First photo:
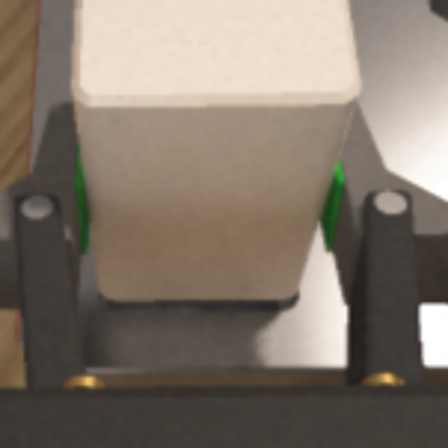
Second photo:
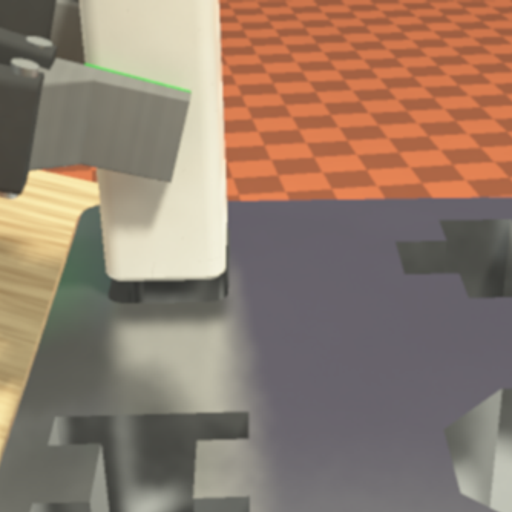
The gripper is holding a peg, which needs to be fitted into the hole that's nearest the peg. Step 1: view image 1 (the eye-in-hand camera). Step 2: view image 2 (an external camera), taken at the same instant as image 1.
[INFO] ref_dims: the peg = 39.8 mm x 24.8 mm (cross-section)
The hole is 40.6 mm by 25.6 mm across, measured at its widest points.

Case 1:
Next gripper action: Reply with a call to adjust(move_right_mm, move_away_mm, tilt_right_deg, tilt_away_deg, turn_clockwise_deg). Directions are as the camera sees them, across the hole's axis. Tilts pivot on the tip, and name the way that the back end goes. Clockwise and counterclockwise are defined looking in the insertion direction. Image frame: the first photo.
adjust(0.3, 0.2, 0, 0, 0)
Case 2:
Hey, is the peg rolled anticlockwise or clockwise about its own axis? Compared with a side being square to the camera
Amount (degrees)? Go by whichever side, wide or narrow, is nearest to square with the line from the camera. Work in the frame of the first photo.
Anticlockwise, 6 degrees
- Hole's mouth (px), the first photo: (197, 254)
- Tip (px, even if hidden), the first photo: (197, 245)
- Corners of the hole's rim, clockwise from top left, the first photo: (100, 200), (290, 198), (301, 311), (98, 313)
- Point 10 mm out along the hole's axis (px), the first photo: (199, 232)
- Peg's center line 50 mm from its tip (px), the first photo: (207, 105)
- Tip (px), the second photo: (170, 243)
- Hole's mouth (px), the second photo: (172, 261)
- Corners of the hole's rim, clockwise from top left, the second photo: (123, 227), (230, 225), (228, 301), (105, 303)
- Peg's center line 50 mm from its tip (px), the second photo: (155, 15)
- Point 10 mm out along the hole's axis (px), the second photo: (169, 220)
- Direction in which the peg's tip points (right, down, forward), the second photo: [-0.02, 0.86, 0.51]
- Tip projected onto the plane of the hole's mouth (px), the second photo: (171, 261)
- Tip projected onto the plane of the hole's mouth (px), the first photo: (196, 254)
